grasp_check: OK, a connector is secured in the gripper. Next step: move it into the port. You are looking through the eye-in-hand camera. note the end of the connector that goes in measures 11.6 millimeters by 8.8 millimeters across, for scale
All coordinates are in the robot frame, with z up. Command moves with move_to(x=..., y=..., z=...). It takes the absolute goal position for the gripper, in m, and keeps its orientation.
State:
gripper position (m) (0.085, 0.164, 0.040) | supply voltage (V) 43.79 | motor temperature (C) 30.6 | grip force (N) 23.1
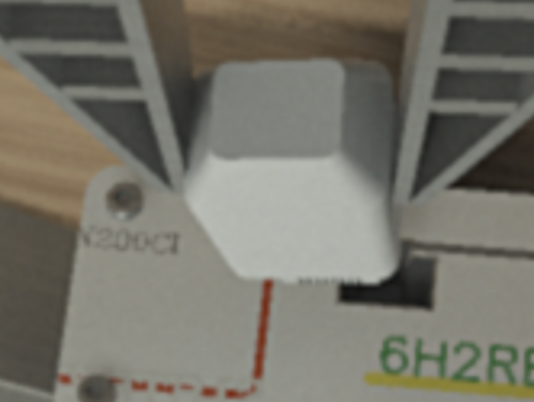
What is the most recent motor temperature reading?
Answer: 30.6 C
